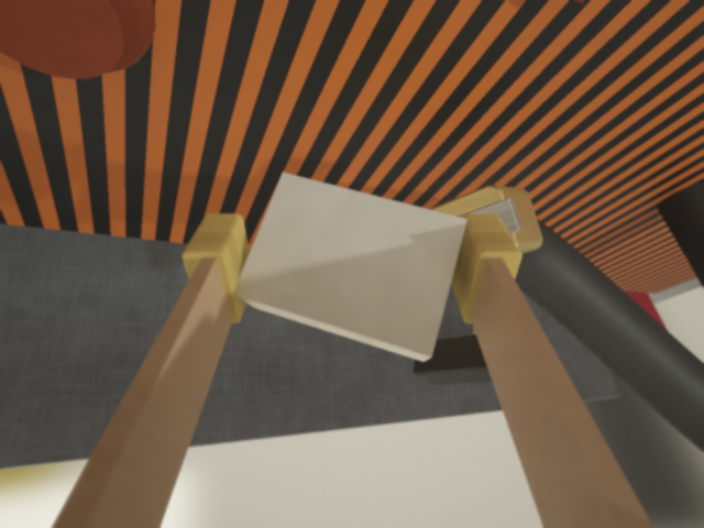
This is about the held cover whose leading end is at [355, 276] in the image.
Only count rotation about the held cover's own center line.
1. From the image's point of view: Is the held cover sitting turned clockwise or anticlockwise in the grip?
clockwise
